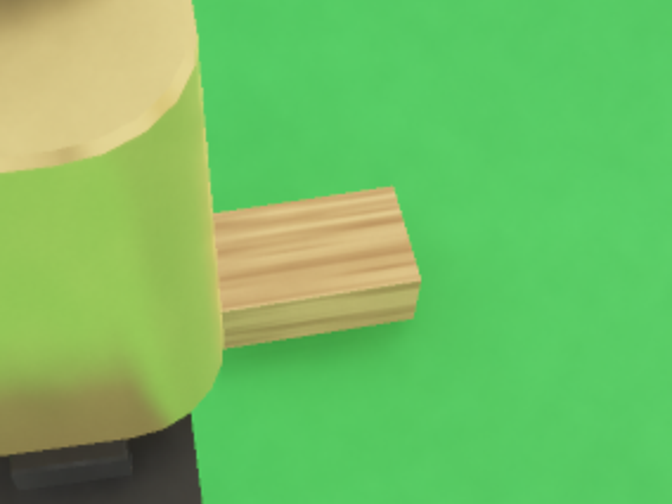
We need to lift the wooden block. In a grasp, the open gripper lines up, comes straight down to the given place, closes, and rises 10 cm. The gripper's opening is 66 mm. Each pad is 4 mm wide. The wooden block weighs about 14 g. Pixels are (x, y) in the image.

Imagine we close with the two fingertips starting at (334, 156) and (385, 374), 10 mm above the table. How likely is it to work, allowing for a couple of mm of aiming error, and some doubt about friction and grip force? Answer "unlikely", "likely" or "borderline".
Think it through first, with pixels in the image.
Way in: clear.
The fingers overlap it by 6 mm from their tips.
Width at the pads: 28 mm
Once gripped, the pads press on it head-on.
Weight: about 14 g
Center of mass: (302, 268), 14 mm horizontally from the middle of where it's gripped
The pads can hold that.
Answer: likely
